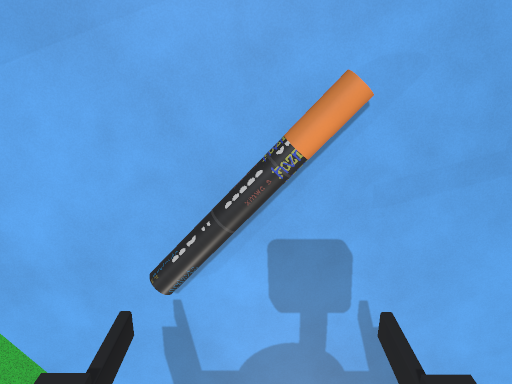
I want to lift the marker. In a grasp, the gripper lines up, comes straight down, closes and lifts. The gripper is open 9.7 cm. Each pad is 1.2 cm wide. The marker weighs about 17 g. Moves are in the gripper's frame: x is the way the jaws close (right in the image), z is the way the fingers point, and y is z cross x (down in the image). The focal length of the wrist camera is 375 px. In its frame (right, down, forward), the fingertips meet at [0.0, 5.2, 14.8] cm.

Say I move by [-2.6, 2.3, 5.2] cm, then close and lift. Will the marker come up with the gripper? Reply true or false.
false
